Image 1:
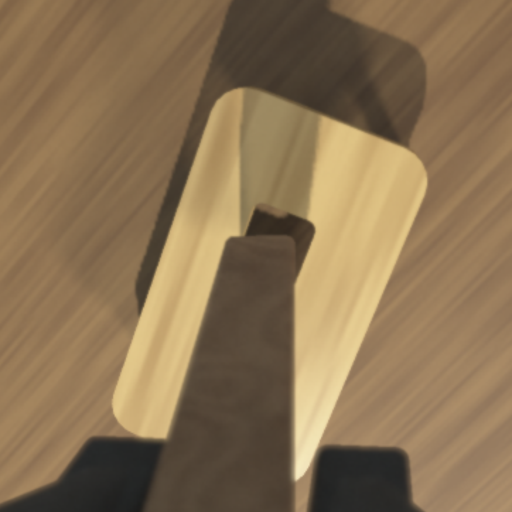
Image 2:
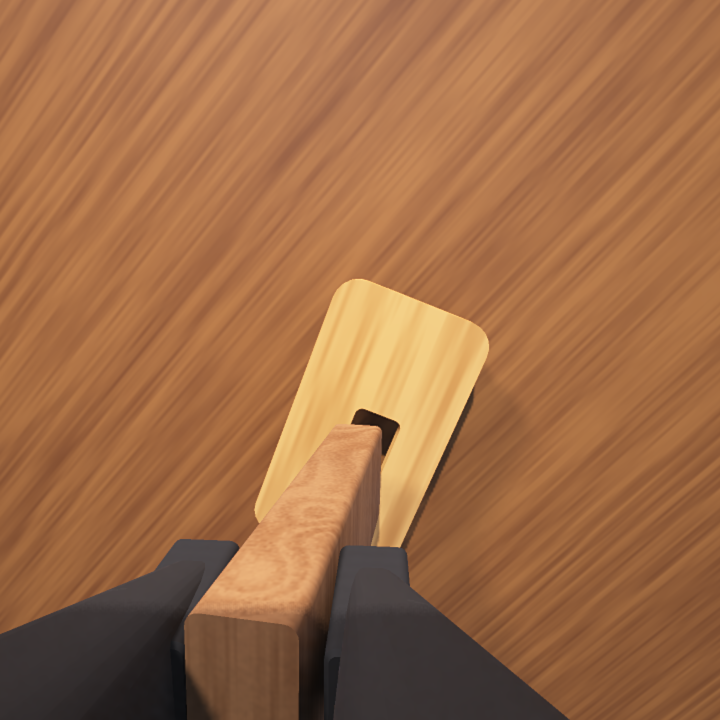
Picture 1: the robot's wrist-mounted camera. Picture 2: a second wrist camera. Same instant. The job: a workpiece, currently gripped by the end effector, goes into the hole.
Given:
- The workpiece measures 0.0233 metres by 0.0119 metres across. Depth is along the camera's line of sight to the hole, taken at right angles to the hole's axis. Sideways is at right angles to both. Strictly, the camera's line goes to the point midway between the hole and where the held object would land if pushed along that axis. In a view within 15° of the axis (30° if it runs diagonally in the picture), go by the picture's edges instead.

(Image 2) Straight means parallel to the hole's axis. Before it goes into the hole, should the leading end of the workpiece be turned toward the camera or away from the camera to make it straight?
toward
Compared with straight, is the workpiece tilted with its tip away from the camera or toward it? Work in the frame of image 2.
It's tilted with its tip away from the camera.
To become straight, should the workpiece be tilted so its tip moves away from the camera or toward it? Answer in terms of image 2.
It should be tilted so its tip moves toward the camera.
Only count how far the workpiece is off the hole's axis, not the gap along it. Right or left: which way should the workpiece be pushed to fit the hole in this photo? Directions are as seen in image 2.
It should be pushed to the right.
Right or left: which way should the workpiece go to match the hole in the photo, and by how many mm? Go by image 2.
Right, 1 mm
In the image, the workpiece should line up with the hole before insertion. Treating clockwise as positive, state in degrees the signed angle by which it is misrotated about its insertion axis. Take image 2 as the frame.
-20°
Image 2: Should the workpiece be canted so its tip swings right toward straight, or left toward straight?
Left
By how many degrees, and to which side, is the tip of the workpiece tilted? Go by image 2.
7° to the right
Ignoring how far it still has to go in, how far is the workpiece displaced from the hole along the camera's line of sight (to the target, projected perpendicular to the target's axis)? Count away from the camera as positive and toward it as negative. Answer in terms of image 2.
-1 mm
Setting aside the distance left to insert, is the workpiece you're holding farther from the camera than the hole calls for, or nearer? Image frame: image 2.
Nearer
